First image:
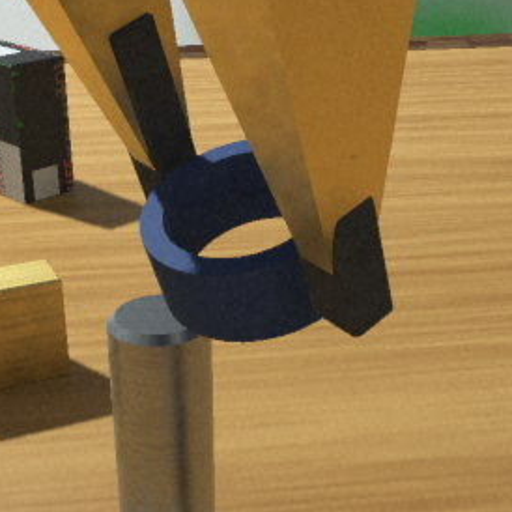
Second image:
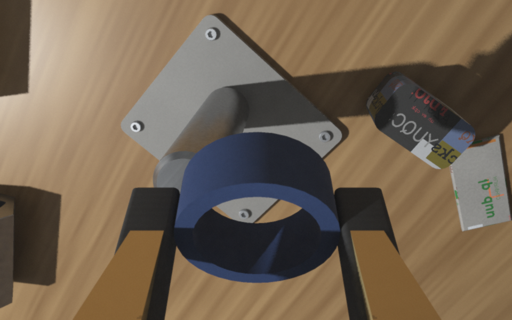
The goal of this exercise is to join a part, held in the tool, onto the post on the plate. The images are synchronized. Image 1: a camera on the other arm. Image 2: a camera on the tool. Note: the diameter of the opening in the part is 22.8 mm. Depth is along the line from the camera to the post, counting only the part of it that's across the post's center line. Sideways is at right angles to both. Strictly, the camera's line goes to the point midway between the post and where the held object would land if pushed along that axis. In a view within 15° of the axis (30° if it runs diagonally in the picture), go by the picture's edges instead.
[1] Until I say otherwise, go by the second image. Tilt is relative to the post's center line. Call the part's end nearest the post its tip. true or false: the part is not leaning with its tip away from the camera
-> true

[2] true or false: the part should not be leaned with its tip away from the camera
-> false

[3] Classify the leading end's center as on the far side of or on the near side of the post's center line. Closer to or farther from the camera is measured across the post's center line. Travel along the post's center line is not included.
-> Near side

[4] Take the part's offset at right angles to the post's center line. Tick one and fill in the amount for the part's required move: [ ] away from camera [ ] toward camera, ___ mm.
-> Away from camera, 12.3 mm

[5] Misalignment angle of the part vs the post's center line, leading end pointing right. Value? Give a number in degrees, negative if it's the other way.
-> -12

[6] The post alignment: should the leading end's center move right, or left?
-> Left
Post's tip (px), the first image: (158, 313)
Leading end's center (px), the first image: (262, 269)
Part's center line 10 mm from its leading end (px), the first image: (247, 215)
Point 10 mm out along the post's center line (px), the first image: (156, 255)
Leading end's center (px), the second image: (257, 187)
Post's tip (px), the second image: (185, 186)
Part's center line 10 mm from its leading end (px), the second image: (257, 228)
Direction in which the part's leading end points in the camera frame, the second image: [0.00, -0.69, 0.73]
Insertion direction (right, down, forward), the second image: [0.09, -0.39, 0.92]
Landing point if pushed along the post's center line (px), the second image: (261, 163)
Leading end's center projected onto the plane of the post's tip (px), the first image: (262, 343)

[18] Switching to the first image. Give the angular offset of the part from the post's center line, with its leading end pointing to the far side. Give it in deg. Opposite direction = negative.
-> 16

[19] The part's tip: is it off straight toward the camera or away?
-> Away, by 16°.
